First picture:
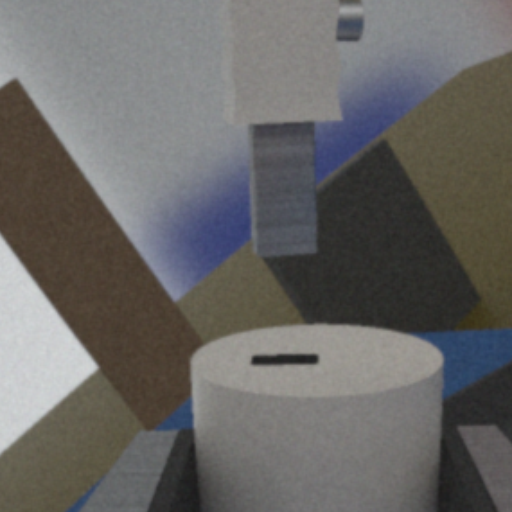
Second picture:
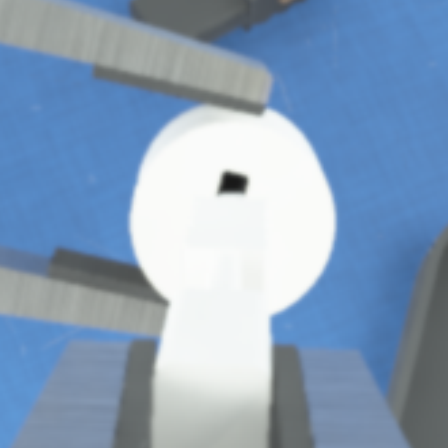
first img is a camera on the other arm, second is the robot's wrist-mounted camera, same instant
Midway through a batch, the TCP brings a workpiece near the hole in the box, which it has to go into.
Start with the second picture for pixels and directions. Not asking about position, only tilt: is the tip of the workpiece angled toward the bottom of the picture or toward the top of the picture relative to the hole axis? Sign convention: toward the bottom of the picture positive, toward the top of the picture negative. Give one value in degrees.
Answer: 1
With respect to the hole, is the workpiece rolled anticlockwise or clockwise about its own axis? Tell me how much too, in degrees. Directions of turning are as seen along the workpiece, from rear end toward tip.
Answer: 12 degrees anticlockwise
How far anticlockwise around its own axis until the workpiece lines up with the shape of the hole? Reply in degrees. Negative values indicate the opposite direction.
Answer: -12
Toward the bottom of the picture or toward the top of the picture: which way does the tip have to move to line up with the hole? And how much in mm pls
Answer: 0.2 mm up
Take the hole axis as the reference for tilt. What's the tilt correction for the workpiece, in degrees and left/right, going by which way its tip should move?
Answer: 2° left
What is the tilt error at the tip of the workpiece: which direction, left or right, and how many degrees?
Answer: Right, 2°
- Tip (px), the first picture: (284, 252)
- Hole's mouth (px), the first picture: (285, 359)
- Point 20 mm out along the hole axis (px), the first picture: (282, 209)
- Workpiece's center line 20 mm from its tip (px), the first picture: (279, 96)
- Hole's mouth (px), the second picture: (230, 197)
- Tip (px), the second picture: (232, 218)
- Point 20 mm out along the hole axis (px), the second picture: (232, 225)
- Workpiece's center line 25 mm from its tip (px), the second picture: (228, 255)
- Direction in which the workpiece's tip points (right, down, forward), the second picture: [0.05, -0.25, 0.97]
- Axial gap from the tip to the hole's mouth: 14.4 mm
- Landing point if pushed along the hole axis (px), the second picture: (230, 199)
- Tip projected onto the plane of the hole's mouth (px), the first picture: (286, 359)
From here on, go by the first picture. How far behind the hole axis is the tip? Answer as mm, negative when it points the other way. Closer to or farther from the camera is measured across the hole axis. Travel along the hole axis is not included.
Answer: 0.1
